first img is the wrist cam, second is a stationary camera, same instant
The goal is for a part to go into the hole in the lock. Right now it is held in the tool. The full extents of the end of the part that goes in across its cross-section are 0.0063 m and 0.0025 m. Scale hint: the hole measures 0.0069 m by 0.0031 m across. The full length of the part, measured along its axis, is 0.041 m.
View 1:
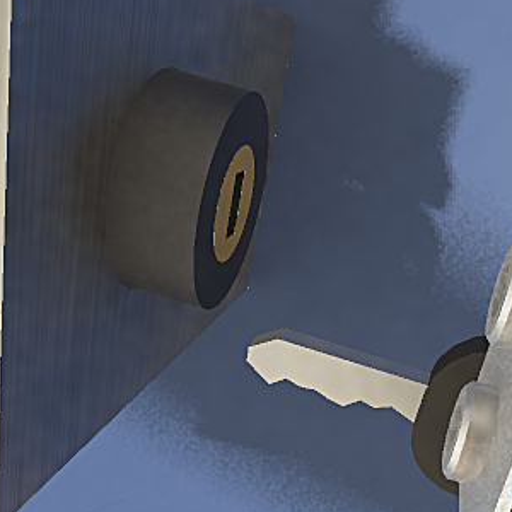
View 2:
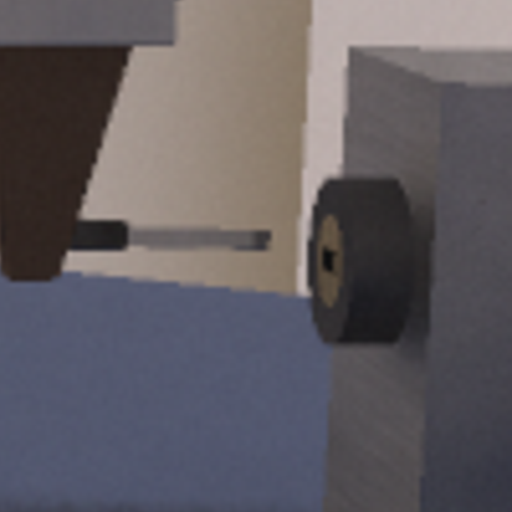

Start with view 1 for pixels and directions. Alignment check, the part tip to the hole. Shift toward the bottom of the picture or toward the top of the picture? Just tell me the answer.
Up

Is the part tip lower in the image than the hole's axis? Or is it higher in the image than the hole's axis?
Lower

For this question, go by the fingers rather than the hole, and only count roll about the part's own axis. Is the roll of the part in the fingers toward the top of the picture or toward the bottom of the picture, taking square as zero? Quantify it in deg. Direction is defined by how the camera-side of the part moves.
Down, 11°

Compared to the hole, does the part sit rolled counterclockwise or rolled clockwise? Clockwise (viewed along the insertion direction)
Counterclockwise

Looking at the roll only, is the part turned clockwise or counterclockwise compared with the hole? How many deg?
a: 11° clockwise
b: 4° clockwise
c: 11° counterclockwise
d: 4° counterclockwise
c

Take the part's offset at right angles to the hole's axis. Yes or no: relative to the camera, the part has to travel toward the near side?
Yes

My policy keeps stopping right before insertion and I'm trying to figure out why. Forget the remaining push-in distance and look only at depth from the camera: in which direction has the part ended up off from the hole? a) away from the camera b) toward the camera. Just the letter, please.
a

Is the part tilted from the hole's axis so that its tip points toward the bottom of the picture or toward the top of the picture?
Up
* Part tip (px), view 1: (251, 348)
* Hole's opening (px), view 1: (234, 204)
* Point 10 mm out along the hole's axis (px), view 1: (327, 230)
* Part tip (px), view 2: (268, 240)
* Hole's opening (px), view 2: (329, 260)
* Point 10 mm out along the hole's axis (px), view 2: (257, 261)
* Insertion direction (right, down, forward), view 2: [0.93, 0.04, 0.36]
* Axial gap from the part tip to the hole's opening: 5 mm
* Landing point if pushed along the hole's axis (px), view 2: (300, 240)
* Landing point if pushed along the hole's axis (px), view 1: (212, 337)

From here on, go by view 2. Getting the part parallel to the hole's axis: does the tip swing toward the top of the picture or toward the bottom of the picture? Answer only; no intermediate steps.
Up
